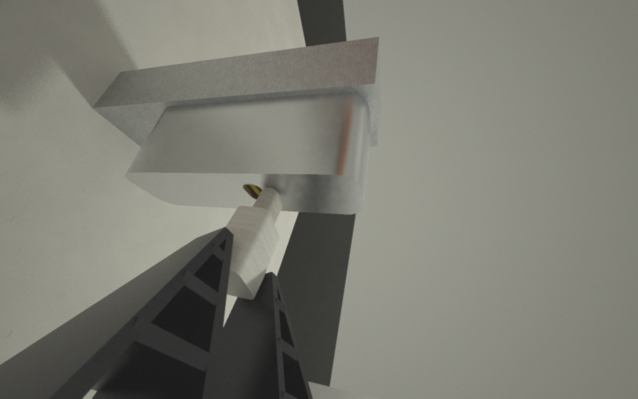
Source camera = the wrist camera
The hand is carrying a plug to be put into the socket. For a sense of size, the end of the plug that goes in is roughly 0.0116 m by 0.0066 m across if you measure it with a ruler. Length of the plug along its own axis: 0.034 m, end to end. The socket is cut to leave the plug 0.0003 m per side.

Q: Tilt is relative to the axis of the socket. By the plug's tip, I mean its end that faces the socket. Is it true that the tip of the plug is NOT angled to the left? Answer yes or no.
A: yes
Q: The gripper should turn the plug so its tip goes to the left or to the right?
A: So the tip goes to the left.
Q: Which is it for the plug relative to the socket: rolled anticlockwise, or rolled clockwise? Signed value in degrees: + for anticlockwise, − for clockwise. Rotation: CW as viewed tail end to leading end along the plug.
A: -2.9
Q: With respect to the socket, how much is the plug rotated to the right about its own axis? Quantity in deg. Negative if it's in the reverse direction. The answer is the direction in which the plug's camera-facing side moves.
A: 2.9
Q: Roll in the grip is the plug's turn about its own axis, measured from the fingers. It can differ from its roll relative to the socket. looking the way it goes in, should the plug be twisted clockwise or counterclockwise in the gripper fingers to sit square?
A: counterclockwise
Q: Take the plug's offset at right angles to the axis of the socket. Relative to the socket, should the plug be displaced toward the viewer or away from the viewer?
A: Away from the viewer
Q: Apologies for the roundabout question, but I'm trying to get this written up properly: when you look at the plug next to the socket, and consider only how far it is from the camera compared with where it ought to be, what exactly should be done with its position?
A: Move it farther from the camera
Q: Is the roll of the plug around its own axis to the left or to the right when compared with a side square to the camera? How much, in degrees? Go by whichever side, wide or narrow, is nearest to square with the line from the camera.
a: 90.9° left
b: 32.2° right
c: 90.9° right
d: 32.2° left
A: d
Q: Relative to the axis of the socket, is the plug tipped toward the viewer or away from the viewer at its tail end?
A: Toward
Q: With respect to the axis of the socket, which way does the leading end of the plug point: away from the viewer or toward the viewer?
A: Away
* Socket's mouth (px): (256, 192)
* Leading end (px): (272, 198)
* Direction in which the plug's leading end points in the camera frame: [0.24, -0.70, 0.68]
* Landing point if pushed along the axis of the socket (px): (273, 194)
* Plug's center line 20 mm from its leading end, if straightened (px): (257, 251)
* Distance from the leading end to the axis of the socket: 7 mm
